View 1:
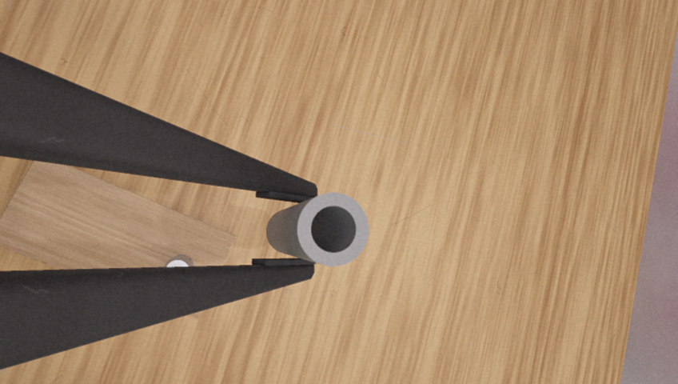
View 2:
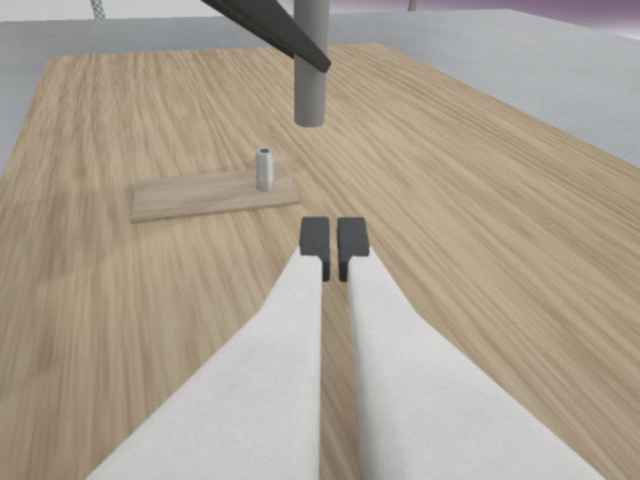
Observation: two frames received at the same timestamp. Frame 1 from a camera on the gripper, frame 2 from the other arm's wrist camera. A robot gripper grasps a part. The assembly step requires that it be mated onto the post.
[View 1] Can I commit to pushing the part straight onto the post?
No. Shift the part 31.1 mm left and 11.3 mm down in the image. Then guide it straight on.
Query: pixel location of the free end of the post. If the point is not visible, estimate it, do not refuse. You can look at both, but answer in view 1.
(177, 271)
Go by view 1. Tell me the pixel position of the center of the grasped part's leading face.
(288, 231)
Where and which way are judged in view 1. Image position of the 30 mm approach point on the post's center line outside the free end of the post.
(167, 282)
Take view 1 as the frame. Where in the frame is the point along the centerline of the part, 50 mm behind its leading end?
(329, 229)
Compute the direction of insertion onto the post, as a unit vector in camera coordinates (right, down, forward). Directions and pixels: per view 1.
[-0.29, 0.09, 0.95]
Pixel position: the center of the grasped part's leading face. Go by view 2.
(309, 121)
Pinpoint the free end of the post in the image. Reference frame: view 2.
(264, 150)
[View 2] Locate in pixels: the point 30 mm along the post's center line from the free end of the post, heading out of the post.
(261, 70)
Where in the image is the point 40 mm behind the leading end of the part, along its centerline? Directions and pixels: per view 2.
(311, 21)
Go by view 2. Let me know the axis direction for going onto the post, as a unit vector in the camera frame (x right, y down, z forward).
[-0.05, 0.78, 0.62]
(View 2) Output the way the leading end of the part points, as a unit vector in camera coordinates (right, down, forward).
[-0.04, 0.78, 0.63]
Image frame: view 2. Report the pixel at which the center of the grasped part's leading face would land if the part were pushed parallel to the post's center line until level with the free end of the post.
(309, 124)
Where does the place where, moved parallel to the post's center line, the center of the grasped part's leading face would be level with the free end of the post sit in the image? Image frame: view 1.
(287, 231)
